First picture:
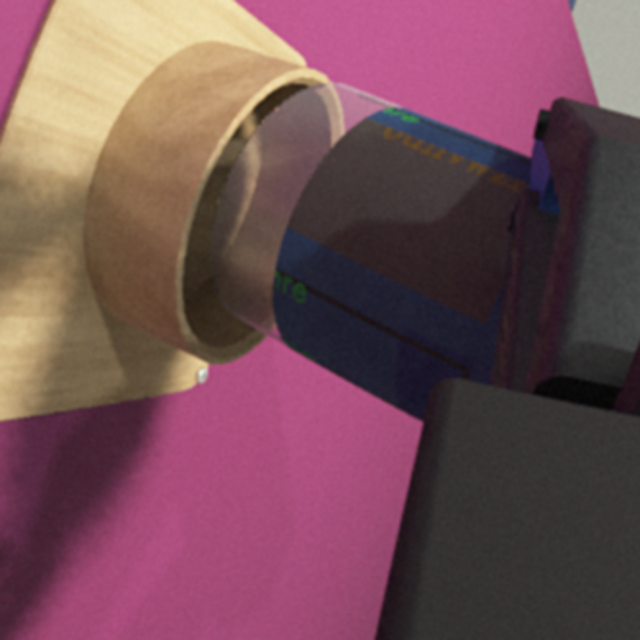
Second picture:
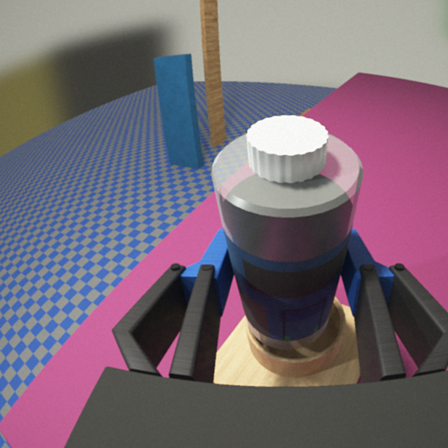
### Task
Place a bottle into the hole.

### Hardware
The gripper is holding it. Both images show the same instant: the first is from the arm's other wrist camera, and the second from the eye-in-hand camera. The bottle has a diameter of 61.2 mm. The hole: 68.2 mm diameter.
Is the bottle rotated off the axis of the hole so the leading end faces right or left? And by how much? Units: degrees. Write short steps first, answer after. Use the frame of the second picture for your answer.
Leading end at (287, 312)
50 mm back along its center line: (287, 275)
If it were straight, that would be at (287, 265)
The difference has a component of 0.2 px right
At about 1.64 px/mm, that's 0.2 / 1.64 = 0.1 mm
Its tail end leans asin(0.1 / 50) = 0° that way
So: 0°
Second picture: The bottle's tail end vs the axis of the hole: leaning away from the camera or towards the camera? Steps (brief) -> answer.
If it were straight, the bottle would be seen about 35° from end-on
It's seen about 26° from end-on
Its tail end leans 35 - 26 = 9° towards the camera, so its leading end points away from the camera
So: Towards
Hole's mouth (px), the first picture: (271, 220)
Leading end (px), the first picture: (294, 202)
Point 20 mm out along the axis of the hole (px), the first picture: (342, 248)
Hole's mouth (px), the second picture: (295, 317)
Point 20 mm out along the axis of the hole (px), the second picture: (296, 301)
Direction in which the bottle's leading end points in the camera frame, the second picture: [0.00, 0.71, 0.70]
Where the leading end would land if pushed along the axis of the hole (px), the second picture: (287, 315)
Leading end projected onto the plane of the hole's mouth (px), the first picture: (277, 196)
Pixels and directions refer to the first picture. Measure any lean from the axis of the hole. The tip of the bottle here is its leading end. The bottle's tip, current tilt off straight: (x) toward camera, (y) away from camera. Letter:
y
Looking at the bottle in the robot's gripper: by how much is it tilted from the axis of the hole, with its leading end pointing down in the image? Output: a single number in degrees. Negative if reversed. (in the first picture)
-4
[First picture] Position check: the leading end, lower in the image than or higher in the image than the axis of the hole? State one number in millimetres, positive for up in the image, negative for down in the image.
6.1
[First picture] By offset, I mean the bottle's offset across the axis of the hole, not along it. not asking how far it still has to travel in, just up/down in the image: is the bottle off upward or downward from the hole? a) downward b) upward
b
